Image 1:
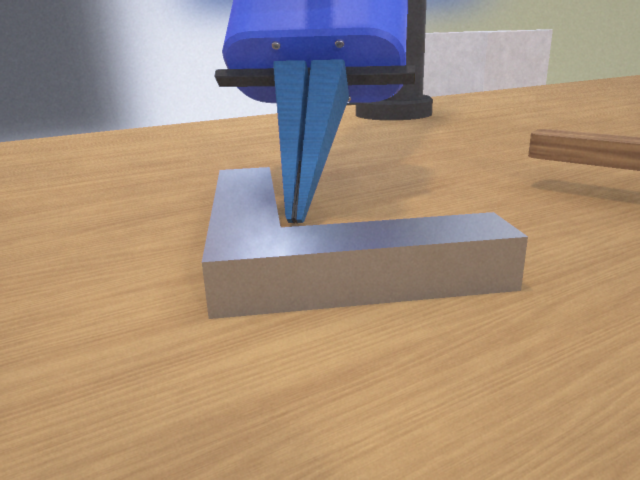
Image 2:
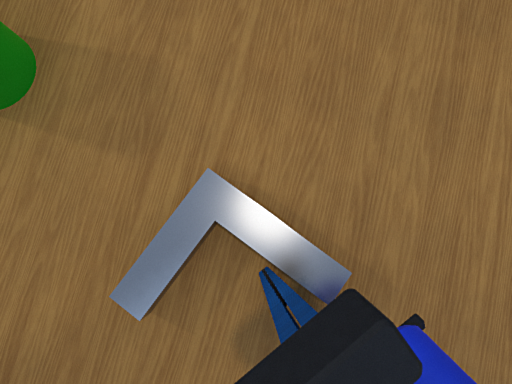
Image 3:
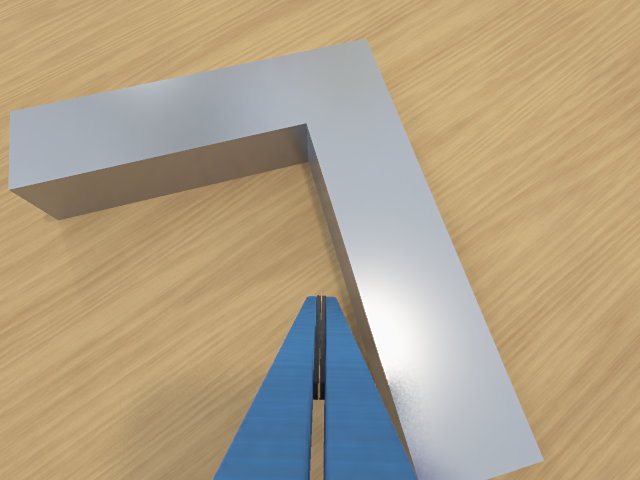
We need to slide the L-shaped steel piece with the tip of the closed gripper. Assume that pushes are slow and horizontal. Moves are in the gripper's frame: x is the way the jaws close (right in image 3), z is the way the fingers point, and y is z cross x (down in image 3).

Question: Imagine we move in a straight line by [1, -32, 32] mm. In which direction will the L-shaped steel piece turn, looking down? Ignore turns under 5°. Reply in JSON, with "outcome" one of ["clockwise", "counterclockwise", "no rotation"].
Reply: {"outcome": "counterclockwise"}

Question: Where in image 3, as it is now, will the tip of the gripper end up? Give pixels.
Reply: [327, 169]

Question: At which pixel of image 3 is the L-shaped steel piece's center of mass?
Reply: [292, 192]

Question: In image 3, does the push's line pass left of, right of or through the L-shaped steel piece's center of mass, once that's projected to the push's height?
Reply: Right of it
